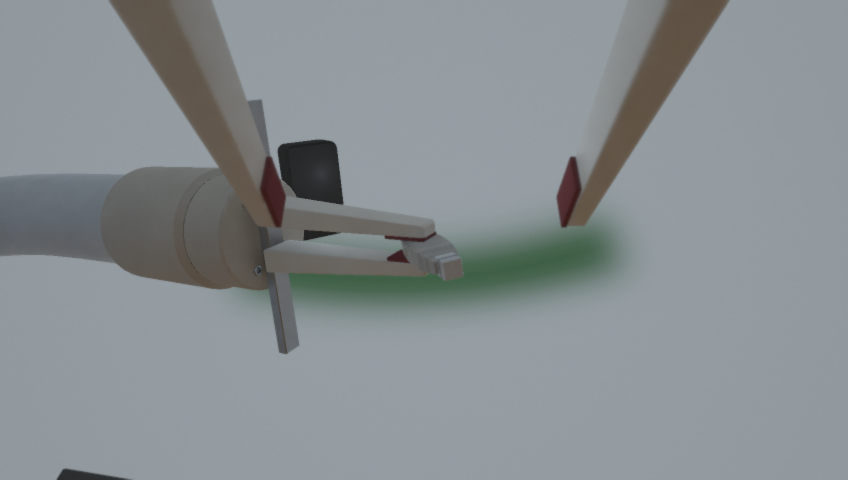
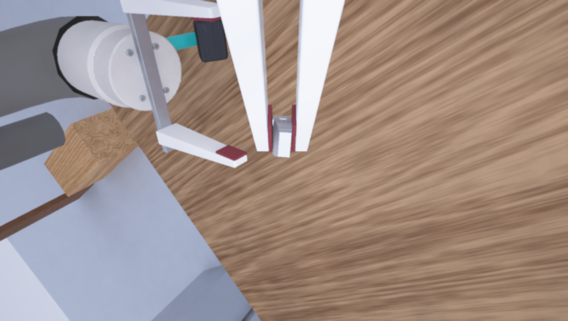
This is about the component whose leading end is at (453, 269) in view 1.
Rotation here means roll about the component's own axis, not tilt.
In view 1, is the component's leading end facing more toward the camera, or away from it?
Toward

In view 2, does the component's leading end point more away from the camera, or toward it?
Away
